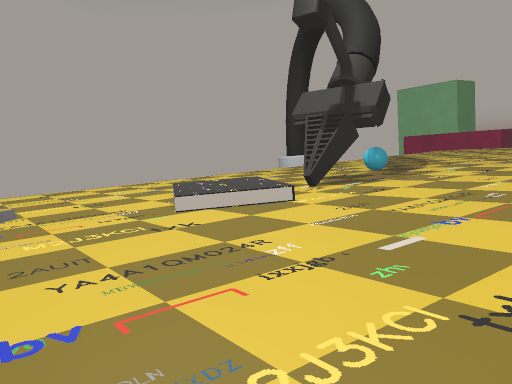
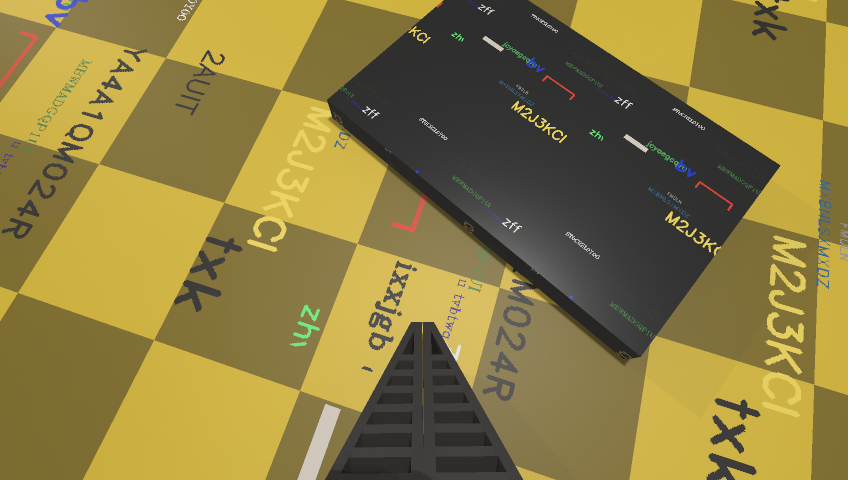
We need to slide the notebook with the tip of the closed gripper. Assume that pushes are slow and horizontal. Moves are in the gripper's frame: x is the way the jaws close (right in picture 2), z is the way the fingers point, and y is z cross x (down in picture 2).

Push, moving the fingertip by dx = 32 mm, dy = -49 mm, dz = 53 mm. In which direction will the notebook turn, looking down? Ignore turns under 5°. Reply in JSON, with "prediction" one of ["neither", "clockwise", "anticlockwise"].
{"prediction": "clockwise"}

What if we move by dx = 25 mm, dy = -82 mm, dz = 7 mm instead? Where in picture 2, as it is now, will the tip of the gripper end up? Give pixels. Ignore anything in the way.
(517, 77)

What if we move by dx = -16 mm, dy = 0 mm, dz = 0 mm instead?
(372, 342)
